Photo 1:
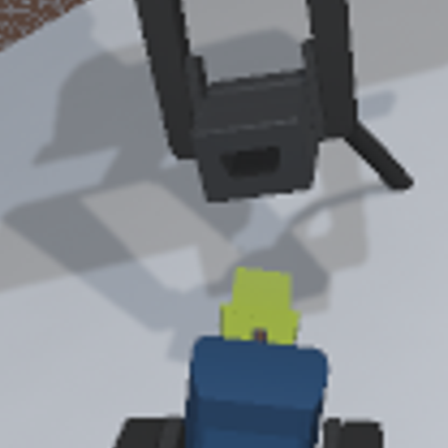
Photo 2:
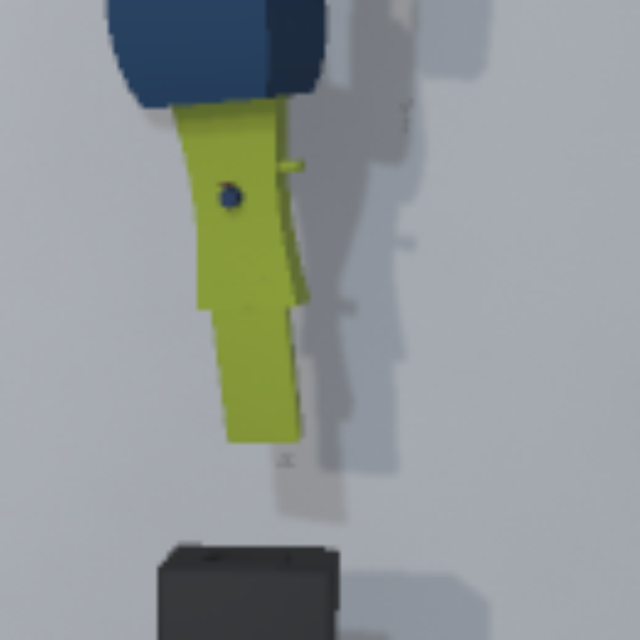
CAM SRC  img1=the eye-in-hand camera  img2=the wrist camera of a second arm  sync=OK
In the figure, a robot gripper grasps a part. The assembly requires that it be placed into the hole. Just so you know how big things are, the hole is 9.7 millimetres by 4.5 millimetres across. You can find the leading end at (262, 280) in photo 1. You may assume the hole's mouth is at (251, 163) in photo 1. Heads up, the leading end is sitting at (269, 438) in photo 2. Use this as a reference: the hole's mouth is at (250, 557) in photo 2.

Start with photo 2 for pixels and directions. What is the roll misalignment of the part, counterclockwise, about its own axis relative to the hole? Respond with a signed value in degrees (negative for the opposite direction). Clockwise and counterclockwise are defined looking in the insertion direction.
-18
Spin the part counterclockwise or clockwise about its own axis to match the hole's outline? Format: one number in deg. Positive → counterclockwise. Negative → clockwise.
18
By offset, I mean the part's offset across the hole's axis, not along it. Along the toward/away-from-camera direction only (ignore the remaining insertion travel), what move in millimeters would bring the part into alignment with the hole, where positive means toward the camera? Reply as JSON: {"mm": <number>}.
{"mm": 15.4}
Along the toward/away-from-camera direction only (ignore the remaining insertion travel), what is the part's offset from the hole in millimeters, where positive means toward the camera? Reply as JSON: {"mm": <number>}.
{"mm": -15.4}
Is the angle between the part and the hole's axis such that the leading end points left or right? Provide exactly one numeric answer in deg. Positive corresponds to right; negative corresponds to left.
6
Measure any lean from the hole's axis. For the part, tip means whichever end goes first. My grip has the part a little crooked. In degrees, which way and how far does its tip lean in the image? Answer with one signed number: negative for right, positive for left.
-6°
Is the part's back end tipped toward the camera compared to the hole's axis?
yes
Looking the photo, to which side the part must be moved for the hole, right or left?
Left
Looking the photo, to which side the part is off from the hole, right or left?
Right
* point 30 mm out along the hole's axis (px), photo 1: (227, 255)
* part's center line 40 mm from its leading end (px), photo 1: (254, 400)
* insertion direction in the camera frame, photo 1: [0.02, -0.51, 0.86]
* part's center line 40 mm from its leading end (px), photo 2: (224, 56)
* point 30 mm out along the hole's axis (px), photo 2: (249, 256)
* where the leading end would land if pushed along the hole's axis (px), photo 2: (269, 529)
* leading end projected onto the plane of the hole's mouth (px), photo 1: (268, 249)
